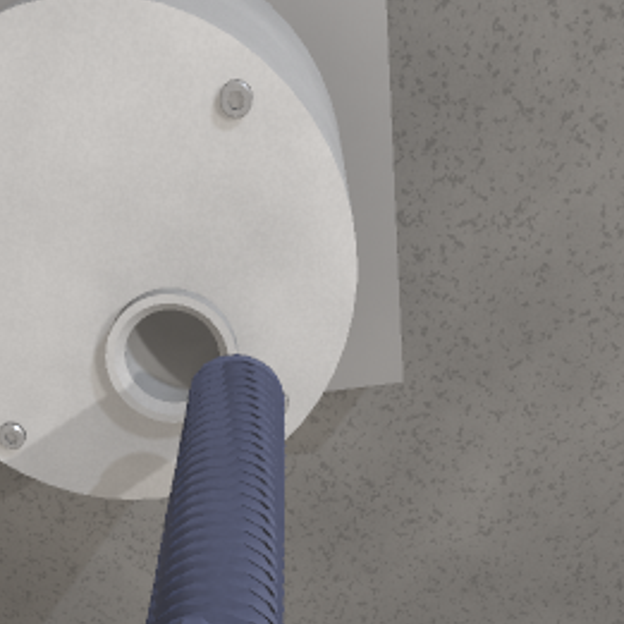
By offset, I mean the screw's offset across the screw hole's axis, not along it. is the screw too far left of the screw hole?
no
